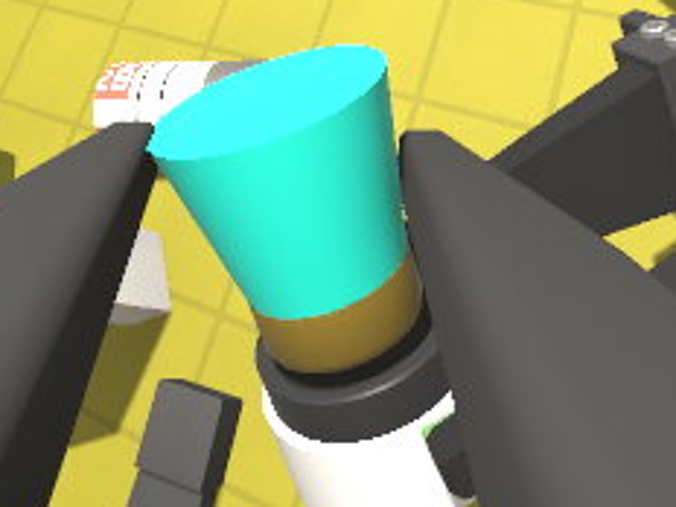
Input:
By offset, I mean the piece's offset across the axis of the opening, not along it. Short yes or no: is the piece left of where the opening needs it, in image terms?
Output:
Yes

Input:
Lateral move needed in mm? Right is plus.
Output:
1 mm

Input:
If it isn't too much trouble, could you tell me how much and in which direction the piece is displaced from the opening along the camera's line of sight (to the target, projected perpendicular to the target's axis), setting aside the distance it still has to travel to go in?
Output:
4 mm toward the camera

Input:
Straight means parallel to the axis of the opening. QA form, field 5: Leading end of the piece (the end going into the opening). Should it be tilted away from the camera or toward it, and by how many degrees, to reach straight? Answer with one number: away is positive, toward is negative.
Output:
2.0°

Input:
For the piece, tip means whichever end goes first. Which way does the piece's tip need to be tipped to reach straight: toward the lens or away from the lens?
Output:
Away from the lens, by 2.0°.

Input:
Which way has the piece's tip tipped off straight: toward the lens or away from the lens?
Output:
Toward the lens, by 2.0°.
